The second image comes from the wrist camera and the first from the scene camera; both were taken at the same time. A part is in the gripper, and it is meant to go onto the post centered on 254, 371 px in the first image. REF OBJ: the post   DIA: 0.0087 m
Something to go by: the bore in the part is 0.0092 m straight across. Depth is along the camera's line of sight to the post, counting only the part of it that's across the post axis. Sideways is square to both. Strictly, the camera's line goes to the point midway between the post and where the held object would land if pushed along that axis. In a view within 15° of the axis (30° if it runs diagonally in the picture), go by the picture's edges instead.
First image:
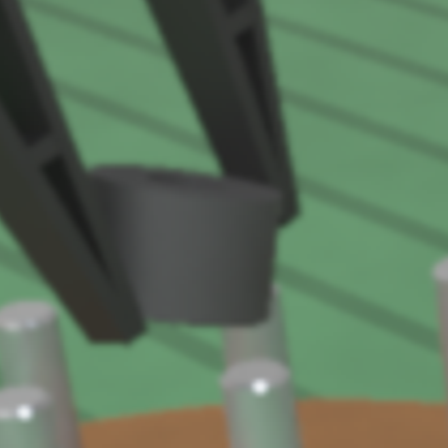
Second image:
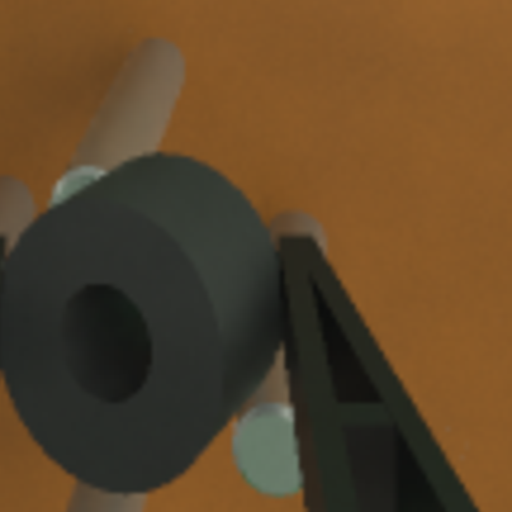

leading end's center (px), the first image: [174, 307]
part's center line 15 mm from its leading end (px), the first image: [185, 182]
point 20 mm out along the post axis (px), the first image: [231, 219]
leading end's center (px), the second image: [176, 280]
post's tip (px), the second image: [88, 212]
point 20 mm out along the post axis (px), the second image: [47, 298]
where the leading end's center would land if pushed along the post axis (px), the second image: [192, 226]
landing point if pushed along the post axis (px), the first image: [189, 403]
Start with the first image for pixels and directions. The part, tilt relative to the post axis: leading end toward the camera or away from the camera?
toward
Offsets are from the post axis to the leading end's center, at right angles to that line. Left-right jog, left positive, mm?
-8 mm
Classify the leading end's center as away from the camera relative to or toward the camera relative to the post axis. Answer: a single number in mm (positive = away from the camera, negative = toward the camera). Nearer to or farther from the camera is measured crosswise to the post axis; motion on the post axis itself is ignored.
-8
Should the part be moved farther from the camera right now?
Yes
